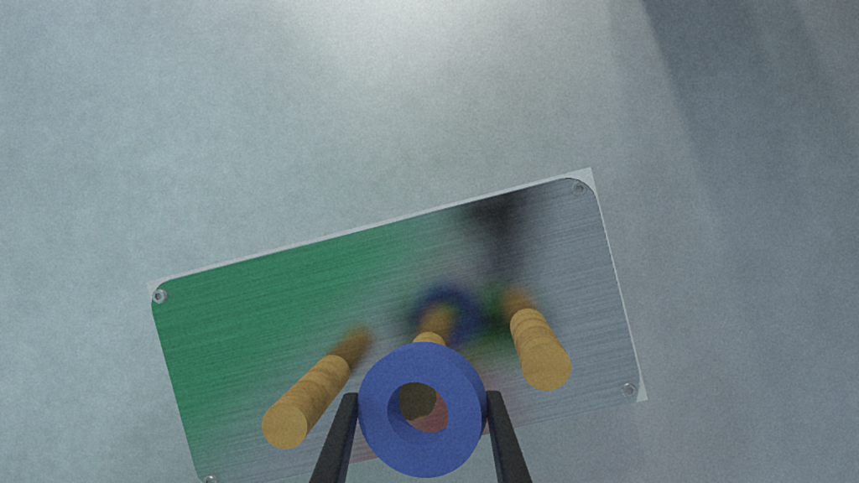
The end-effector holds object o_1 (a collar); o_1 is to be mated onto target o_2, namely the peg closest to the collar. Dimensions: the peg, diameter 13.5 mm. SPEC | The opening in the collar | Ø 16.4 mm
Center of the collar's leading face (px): (427,402)
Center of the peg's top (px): (412,397)
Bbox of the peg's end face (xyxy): [389, 373, 436, 420]
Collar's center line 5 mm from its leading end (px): (421,408)
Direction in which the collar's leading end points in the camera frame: [0.28, -0.05, 0.96]
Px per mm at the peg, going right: 3.6
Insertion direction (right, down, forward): [0.08, -0.05, 1.00]
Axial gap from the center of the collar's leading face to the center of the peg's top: 6.3 mm
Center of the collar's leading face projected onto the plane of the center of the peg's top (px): (429,395)
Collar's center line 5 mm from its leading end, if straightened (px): (425,408)

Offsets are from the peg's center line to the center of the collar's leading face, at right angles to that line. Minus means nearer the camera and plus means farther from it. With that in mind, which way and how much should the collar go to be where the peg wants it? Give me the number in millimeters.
+2.1 mm

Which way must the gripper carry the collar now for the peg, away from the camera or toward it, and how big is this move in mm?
Away from the camera, 2.1 mm.

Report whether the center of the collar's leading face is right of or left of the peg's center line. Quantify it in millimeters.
4.3 mm right

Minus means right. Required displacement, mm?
4.3 mm
